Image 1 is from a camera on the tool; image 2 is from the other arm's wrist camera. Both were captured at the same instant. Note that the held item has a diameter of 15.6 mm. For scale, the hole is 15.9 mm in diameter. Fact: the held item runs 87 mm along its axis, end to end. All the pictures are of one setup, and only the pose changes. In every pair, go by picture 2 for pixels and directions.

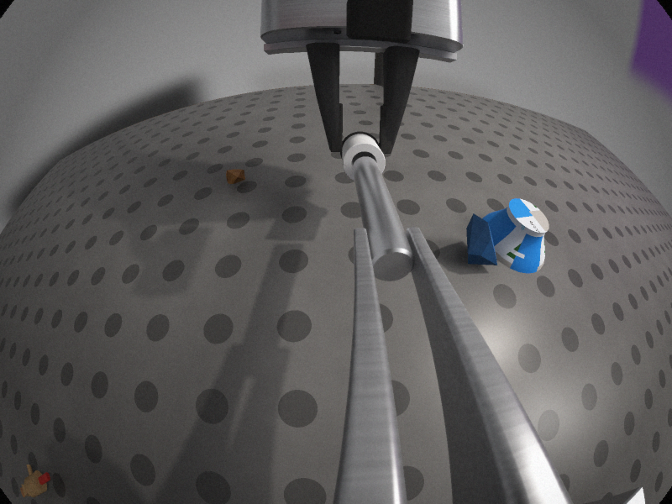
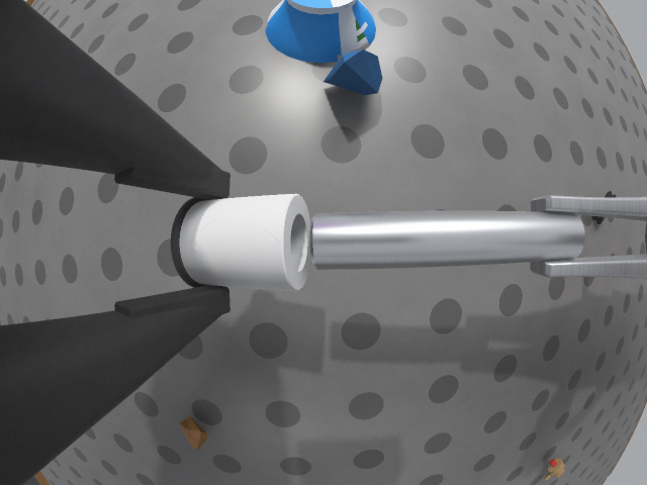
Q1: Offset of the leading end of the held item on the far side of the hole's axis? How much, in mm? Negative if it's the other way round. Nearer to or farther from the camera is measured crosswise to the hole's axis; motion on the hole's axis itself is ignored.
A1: +1.6

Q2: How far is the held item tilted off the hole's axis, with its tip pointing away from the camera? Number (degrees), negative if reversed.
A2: -4

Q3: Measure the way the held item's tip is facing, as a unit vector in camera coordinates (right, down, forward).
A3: [-0.99, 0.02, 0.14]

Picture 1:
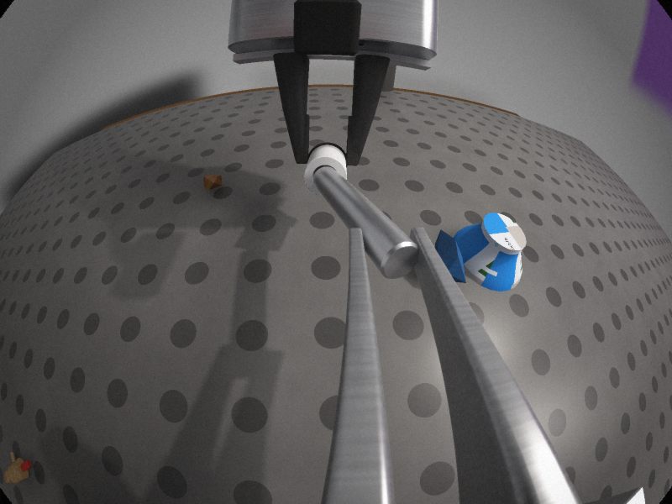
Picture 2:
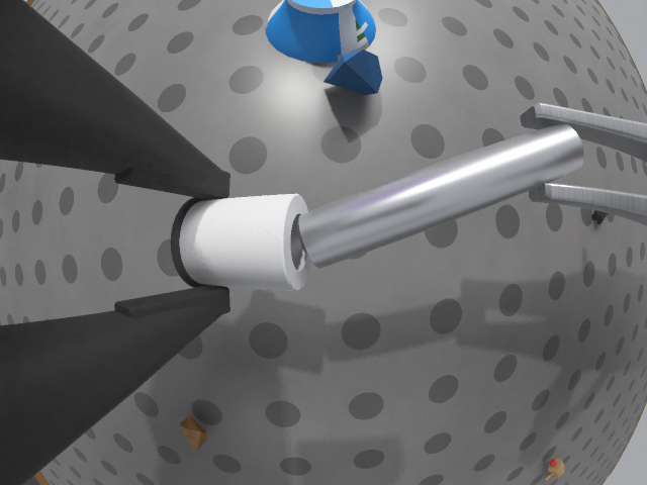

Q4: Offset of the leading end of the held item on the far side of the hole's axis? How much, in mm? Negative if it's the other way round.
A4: -0.1

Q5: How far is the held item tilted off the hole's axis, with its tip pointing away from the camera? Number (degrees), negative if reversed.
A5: +2

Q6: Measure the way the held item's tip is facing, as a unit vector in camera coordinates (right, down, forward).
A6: [-0.92, 0.34, 0.22]

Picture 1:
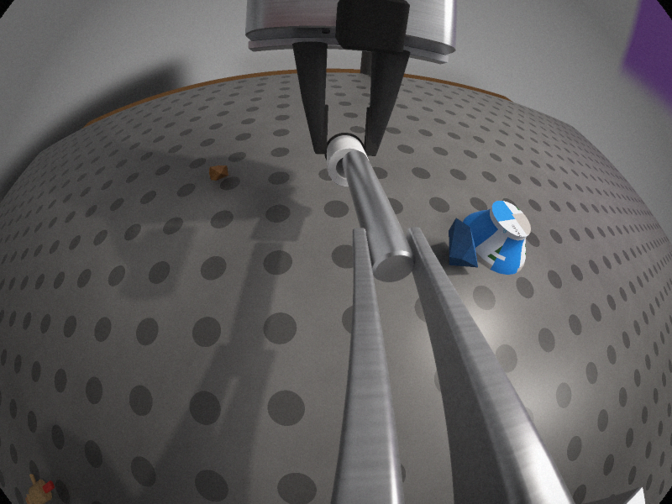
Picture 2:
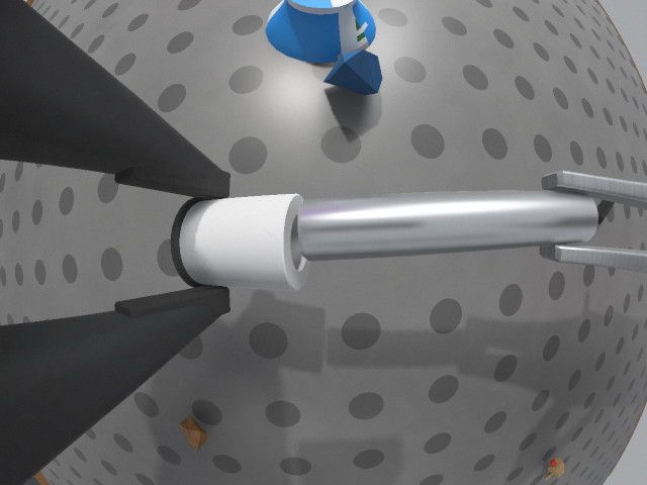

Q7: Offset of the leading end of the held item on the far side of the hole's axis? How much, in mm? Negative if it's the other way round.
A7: -5.5

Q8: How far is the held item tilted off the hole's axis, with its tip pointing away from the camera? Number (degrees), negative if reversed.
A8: -4

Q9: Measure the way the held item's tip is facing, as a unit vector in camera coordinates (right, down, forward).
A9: [-0.99, 0.06, 0.15]

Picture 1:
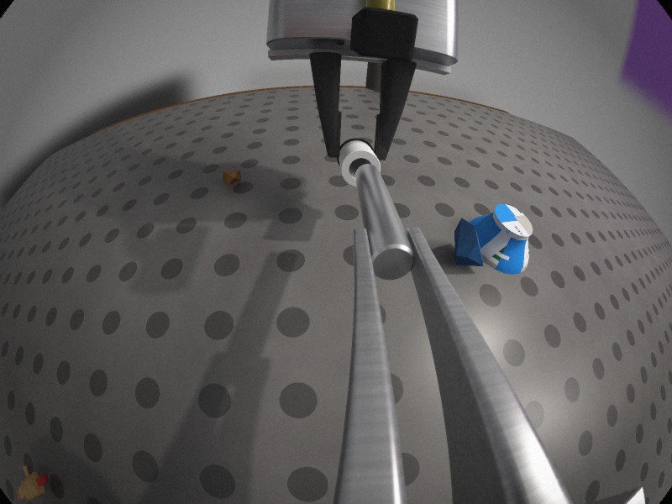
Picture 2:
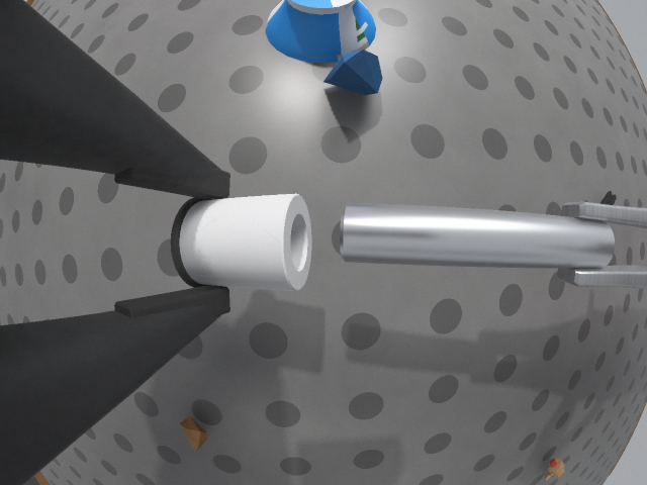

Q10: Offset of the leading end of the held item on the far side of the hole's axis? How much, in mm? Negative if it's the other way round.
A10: -0.2

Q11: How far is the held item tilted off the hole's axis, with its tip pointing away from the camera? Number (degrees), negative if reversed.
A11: 0

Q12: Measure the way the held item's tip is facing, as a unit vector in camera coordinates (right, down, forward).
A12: [-0.98, -0.04, 0.20]

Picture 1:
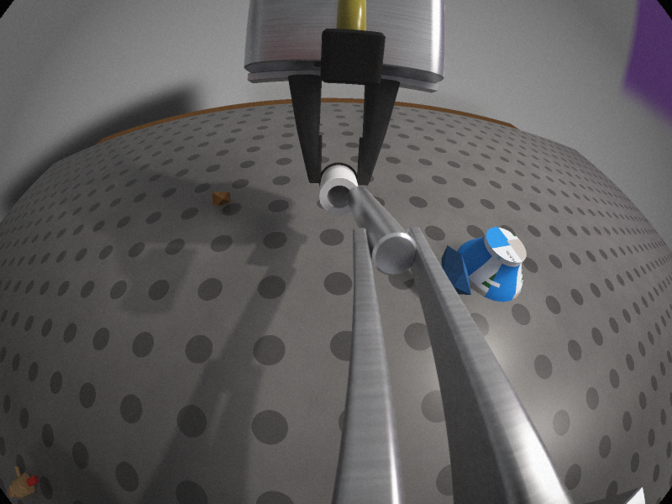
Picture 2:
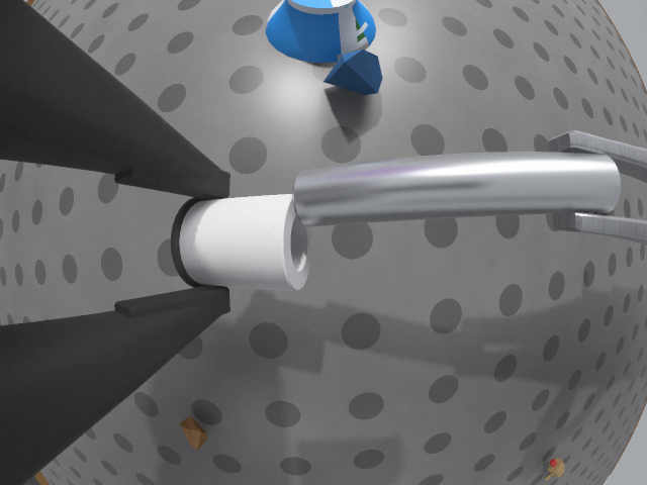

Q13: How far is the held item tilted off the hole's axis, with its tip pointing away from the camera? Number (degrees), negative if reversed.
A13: +9

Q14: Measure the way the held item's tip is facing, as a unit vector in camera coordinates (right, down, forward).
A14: [-0.93, 0.04, 0.36]
